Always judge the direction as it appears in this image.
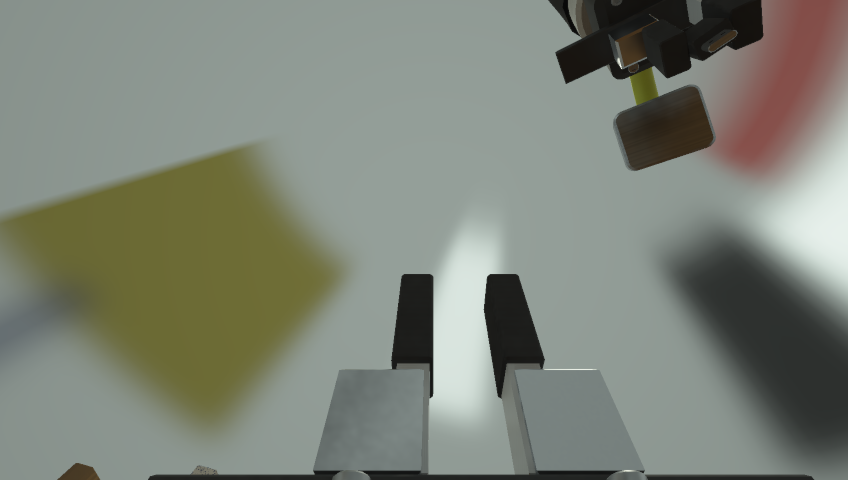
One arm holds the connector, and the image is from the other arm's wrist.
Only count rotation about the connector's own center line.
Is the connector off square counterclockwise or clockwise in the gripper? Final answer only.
Counterclockwise
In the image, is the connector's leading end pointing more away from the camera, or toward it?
Toward
